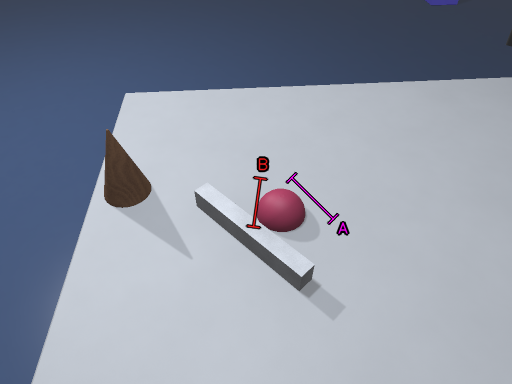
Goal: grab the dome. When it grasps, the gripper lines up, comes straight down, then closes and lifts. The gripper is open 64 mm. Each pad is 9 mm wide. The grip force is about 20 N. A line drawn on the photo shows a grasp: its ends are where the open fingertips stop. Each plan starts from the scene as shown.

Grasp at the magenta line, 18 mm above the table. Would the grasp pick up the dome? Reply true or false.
false

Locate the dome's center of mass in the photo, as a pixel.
(281, 206)

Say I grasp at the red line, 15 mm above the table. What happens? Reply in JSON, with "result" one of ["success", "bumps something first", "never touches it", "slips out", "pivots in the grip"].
{"result": "bumps something first"}
